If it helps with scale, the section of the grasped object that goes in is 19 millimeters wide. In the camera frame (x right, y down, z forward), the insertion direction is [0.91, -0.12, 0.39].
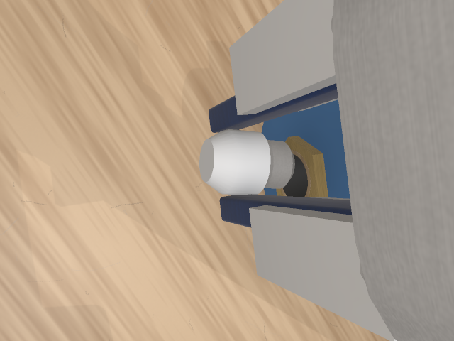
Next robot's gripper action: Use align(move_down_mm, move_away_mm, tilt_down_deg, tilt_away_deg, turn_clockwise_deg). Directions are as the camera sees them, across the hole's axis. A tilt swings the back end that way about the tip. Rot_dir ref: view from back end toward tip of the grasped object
align(5.6, 0.1, 10, 0, 0)
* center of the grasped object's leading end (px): (285, 165)
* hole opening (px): (293, 178)
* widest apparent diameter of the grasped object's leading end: 33 px
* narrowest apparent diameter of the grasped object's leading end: 18 px
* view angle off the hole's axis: 56.8°
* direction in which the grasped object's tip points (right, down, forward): [0.92, 0.05, 0.39]
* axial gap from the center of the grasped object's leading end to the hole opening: 2.7 mm
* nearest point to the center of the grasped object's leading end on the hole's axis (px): (287, 178)
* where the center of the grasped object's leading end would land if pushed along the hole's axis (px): (291, 164)
